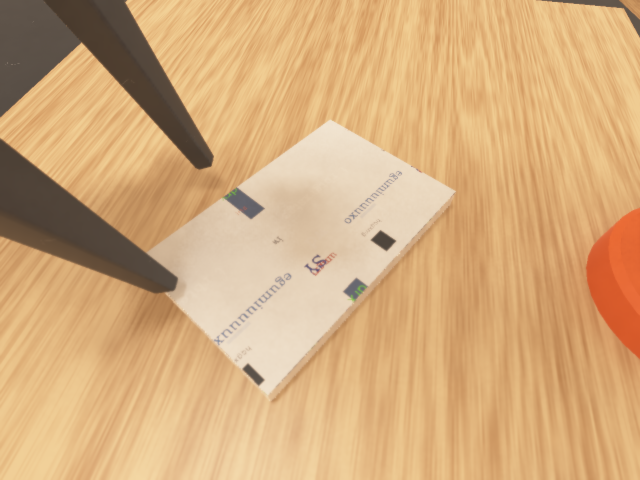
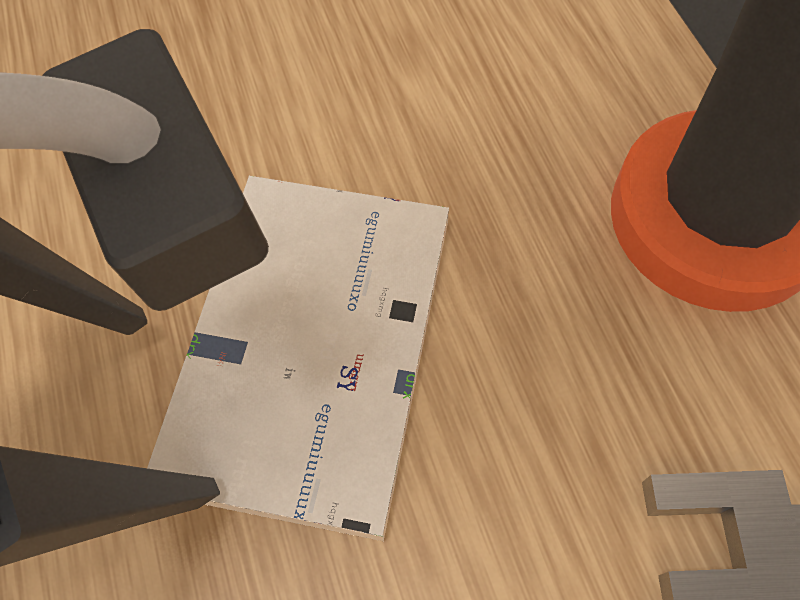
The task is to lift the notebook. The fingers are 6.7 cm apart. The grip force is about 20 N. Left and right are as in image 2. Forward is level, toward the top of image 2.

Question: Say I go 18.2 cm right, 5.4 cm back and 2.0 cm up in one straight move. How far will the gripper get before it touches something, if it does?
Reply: All the way
